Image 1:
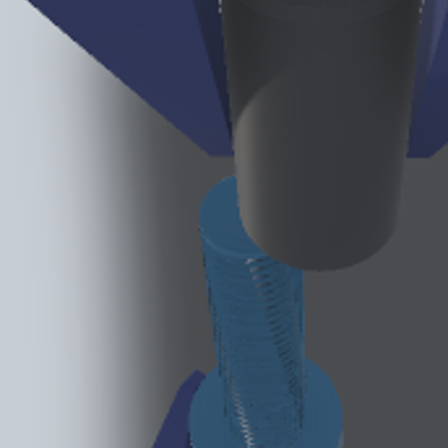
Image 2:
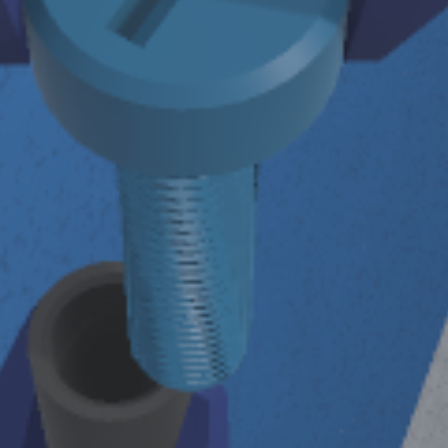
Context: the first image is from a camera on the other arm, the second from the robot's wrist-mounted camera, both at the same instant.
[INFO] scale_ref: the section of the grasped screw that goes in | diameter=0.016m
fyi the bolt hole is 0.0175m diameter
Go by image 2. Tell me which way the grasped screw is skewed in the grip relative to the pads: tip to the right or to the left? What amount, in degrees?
0.0°

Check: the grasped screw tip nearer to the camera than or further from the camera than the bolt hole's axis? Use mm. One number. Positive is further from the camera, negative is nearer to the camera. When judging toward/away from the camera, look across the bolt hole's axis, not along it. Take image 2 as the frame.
-3.7

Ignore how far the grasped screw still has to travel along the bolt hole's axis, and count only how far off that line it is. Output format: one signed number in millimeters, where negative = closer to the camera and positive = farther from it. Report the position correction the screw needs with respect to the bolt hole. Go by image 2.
3.7
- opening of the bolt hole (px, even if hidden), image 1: (320, 200)
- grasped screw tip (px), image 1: (249, 212)
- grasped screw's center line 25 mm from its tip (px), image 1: (256, 294)
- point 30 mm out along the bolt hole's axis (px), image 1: (319, 302)
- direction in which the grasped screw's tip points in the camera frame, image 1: [0.00, -0.59, -0.80]
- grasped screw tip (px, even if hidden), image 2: (189, 337)
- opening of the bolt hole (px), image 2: (112, 338)
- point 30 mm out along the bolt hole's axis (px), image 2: (103, 244)
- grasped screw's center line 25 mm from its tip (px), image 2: (188, 257)
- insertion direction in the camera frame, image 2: [-0.01, 0.52, 0.85]
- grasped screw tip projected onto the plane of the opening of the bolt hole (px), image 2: (189, 359)
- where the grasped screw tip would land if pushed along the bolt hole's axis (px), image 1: (247, 183)

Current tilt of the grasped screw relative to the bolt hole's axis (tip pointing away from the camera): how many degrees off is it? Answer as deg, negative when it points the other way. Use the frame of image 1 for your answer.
0.0

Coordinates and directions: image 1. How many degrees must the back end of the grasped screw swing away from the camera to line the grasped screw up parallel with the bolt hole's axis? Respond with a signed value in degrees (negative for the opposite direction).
0.0
